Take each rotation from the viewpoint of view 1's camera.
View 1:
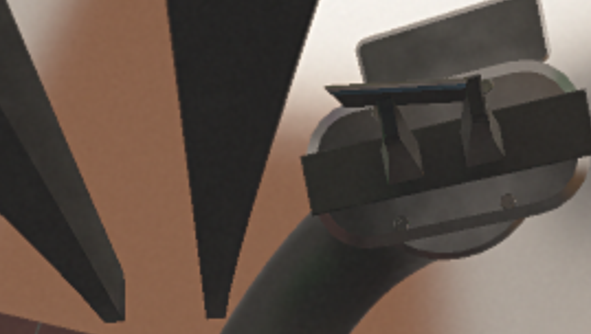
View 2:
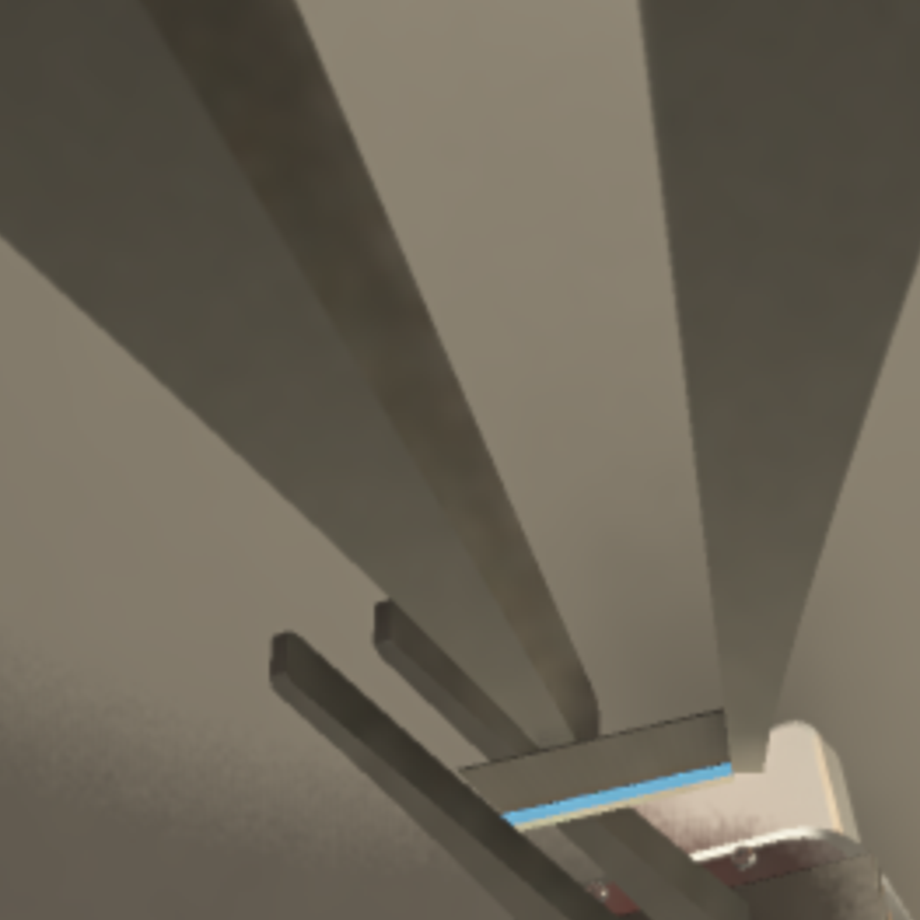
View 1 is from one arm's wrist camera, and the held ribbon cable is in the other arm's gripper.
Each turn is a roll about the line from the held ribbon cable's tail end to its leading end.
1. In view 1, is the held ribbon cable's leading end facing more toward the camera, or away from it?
Toward
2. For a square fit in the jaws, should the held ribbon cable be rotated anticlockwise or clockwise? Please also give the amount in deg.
11° anticlockwise
